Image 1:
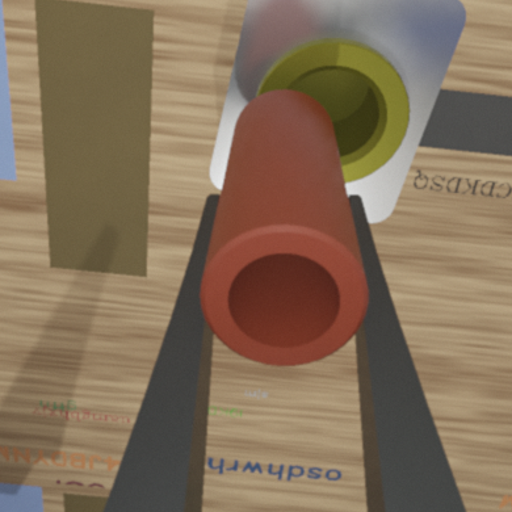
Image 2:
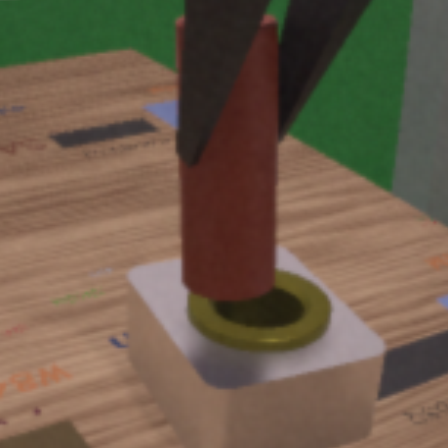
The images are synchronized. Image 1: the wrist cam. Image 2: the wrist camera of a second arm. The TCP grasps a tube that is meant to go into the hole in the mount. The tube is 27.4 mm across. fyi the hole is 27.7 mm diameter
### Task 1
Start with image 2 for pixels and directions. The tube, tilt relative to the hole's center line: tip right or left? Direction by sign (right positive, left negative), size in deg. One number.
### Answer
3
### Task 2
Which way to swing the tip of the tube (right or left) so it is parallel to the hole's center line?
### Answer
Left
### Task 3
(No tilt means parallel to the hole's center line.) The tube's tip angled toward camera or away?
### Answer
toward
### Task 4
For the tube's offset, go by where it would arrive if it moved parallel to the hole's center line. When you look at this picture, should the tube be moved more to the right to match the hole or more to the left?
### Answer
right
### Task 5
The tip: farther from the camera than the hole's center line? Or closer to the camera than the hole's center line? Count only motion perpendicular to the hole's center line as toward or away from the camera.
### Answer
Closer
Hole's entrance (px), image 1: (331, 118)
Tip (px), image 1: (283, 138)
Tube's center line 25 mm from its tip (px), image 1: (283, 175)
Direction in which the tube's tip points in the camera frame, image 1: [0.03, -0.38, 0.93]
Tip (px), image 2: (228, 279)
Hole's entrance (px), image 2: (259, 300)
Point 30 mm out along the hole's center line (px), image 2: (266, 211)
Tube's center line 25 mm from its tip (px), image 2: (228, 198)
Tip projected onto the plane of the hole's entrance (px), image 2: (226, 314)
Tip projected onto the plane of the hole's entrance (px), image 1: (283, 120)
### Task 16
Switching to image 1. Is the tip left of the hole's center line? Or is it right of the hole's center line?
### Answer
Left
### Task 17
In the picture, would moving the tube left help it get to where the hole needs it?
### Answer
No
